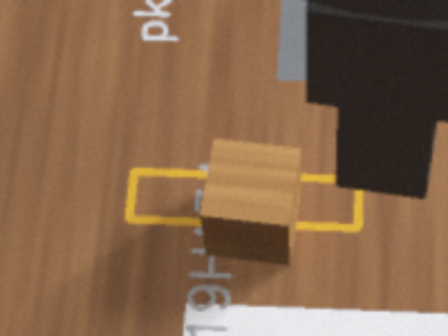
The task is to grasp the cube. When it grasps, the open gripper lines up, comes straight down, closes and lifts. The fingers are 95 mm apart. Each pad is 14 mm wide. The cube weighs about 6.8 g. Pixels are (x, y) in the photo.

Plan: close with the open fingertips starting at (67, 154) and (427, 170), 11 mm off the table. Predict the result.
It's held firmly, and lifts cleanly.
